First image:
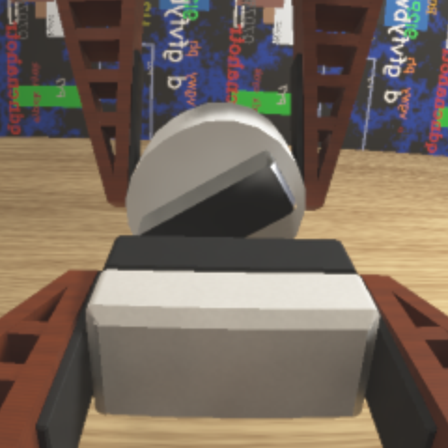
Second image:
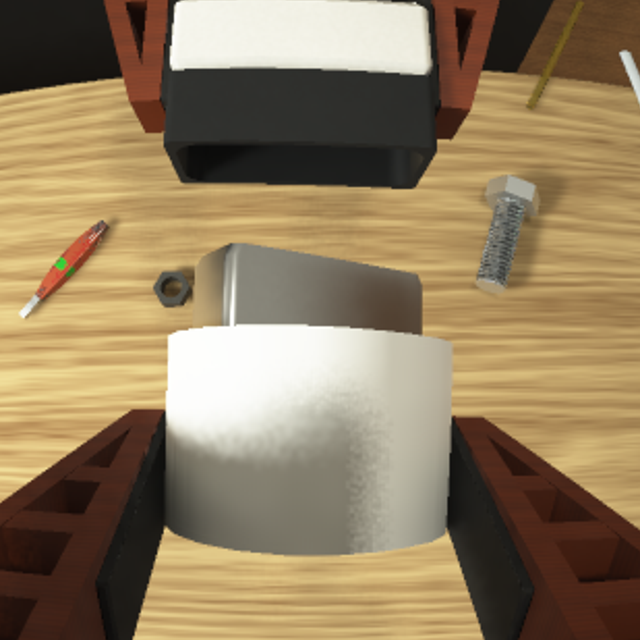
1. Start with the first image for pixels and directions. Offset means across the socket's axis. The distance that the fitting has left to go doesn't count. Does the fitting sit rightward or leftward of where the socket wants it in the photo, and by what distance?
Leftward, 2 mm
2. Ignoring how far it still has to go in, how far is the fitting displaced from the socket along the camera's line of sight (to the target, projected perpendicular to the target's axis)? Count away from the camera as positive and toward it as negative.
-5 mm
